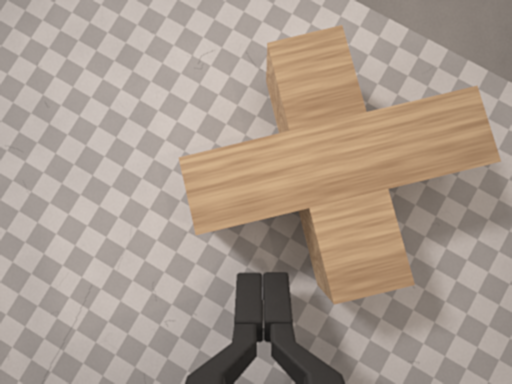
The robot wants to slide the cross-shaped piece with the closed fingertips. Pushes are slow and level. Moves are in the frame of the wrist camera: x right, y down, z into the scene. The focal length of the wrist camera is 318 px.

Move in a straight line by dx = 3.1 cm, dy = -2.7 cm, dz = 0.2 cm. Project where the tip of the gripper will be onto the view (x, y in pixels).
(340, 215)

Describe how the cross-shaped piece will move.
It slides, and turns counterclockwise by about 25° (seen from above).
